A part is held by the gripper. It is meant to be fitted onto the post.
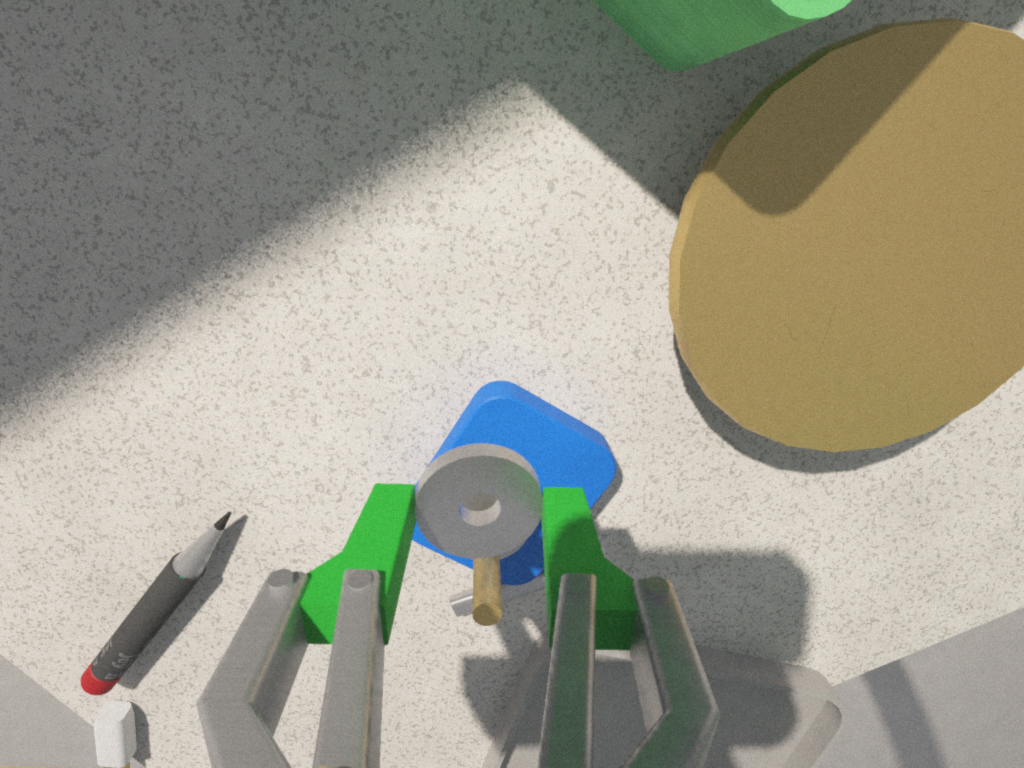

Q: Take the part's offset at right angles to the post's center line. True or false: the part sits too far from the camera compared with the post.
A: False
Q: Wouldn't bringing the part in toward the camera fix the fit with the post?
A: No
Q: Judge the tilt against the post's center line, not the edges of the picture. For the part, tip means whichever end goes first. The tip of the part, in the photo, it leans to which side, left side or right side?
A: left
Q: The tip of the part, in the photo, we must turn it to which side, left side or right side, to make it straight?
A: right
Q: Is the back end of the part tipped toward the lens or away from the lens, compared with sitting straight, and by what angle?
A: Away from the lens, 4°
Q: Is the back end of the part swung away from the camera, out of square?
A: Yes
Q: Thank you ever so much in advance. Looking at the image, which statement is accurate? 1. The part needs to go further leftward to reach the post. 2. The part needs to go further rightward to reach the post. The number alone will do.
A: 2
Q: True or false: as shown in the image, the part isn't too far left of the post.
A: False
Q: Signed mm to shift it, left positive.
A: -2.3 mm
